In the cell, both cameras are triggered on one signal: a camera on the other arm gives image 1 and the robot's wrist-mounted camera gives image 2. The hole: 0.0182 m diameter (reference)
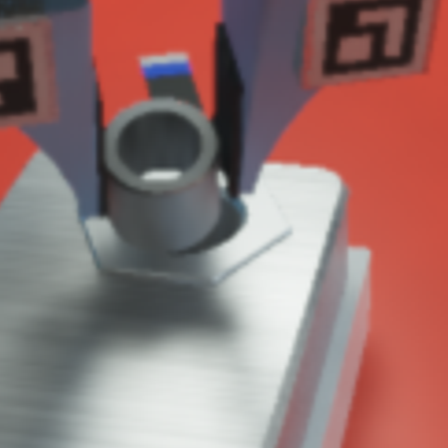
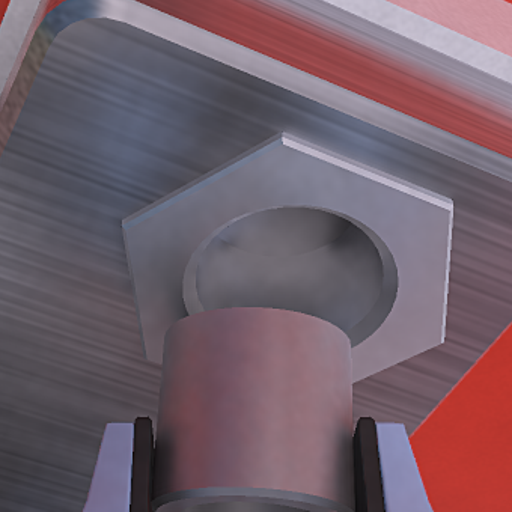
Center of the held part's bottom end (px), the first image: (163, 204)
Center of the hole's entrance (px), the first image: (183, 216)
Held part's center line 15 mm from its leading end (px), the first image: (159, 145)
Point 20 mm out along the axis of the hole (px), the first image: (176, 103)
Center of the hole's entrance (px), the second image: (290, 289)
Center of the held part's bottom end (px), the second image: (257, 344)
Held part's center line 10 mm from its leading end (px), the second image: (253, 454)
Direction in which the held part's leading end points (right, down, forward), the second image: [0.06, -0.82, 0.57]
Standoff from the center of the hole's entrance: 0.0045 m
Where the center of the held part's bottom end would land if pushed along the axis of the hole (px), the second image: (255, 309)
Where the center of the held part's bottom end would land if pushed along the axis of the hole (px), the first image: (165, 228)
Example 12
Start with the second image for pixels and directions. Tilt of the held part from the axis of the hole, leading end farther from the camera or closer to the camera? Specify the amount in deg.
Closer, 22°
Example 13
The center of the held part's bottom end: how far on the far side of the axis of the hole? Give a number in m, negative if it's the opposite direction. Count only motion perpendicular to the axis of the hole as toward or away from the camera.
+0.0024
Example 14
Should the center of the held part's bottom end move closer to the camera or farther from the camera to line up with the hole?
Closer
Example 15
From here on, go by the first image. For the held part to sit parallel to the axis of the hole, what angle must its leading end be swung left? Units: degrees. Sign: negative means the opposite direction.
0
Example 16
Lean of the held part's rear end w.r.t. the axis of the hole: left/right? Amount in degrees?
0°
